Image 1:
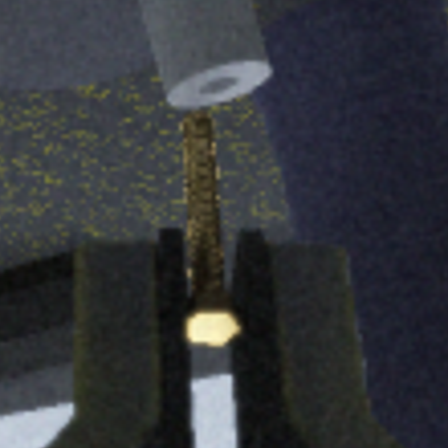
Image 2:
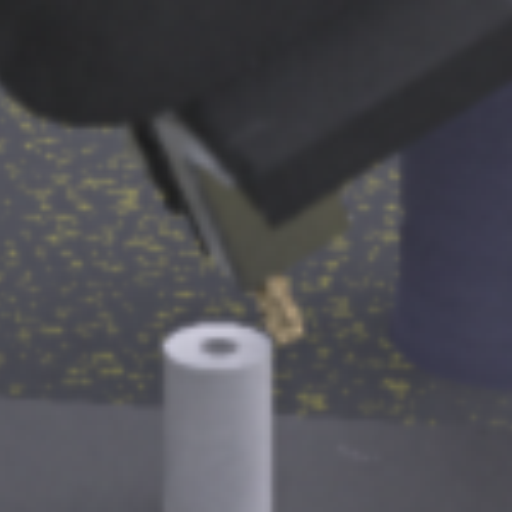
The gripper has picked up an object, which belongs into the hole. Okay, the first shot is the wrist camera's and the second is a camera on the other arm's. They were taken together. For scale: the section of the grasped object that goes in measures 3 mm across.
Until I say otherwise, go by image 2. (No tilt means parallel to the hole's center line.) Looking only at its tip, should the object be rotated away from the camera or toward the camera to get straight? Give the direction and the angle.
Toward the camera, 26.2°
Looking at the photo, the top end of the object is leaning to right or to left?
left
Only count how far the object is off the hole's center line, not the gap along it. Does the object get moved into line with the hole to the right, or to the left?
left
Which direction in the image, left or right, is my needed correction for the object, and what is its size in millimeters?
Left, 6.1 mm
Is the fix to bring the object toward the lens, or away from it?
Toward the lens, 1.6 mm.
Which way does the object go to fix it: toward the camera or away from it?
Toward the camera, 1.6 mm.
